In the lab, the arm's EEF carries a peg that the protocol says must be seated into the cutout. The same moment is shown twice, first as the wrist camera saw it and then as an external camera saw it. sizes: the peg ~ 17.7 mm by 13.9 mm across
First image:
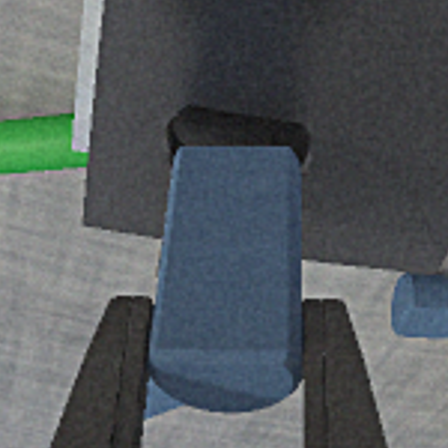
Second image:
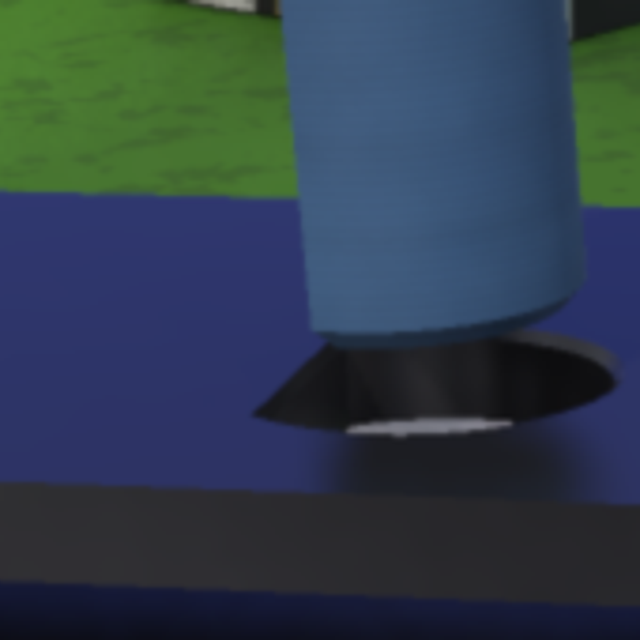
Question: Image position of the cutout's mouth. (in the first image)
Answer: [238, 147]
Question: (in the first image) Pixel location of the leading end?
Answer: [237, 166]
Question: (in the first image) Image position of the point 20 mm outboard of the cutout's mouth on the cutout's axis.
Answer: [230, 262]
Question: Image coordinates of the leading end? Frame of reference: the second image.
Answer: [417, 309]
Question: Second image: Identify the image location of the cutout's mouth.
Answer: [421, 377]
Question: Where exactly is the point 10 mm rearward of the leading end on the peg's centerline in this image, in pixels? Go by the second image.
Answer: [401, 117]
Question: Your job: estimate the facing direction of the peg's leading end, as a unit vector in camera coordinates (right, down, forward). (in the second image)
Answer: [0.07, 0.92, 0.39]
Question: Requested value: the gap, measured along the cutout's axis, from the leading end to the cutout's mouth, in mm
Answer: 3.6 mm
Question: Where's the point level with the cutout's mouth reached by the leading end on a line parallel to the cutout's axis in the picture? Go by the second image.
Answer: [421, 377]
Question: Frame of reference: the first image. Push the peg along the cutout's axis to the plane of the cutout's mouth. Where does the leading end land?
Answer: [238, 147]
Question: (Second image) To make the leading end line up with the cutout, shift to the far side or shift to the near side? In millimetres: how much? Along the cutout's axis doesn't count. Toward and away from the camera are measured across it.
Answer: 0.0 mm
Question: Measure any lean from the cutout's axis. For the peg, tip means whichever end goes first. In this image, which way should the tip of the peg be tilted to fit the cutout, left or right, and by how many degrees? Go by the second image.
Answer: Left, 2.3 degrees
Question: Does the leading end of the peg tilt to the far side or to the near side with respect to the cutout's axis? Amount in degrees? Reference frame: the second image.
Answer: Near side, 0.5°
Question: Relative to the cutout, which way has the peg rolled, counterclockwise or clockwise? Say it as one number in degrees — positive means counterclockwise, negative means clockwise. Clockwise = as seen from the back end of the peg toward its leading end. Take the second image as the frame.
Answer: 12.8
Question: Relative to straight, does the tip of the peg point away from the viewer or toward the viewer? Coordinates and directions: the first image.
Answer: away
